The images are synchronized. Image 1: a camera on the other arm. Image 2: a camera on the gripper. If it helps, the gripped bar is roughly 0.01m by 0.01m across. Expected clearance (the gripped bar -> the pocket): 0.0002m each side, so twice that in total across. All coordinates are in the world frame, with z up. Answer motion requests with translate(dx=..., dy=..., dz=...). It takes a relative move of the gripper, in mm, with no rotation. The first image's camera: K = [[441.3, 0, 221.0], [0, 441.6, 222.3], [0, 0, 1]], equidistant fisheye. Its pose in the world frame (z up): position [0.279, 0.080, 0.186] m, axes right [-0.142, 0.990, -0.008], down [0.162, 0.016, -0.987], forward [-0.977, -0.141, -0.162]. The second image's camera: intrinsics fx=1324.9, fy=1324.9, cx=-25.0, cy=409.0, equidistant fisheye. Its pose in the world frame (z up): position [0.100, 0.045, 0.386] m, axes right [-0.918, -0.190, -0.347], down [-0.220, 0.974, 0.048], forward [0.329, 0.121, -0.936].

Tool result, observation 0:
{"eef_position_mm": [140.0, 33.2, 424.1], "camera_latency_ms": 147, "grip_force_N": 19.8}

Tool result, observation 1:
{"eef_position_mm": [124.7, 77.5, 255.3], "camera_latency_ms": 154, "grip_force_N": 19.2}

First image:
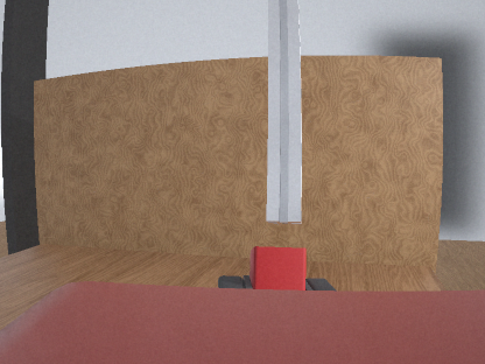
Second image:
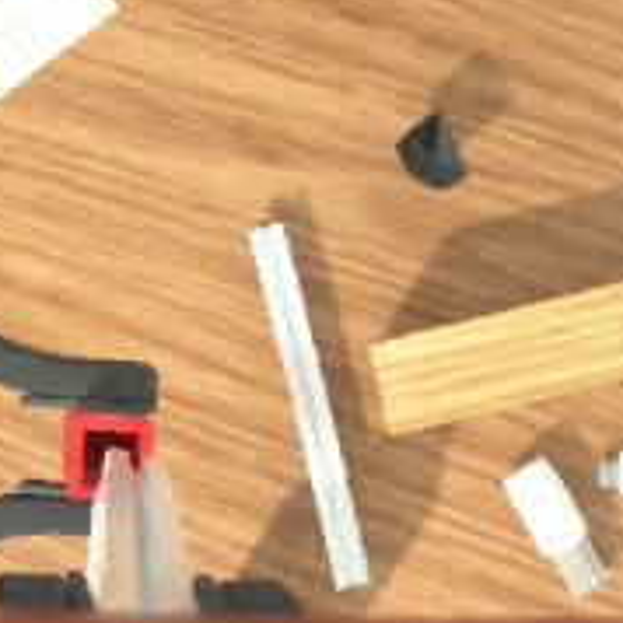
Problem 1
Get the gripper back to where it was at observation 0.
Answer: translate(dx=15.3, dy=-44.3, dz=168.8)
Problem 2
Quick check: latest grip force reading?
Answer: 19.2 N
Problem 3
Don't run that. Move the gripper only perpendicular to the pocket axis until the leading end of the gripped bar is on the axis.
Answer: translate(dx=2.9, dy=-1.9, dz=1.0)
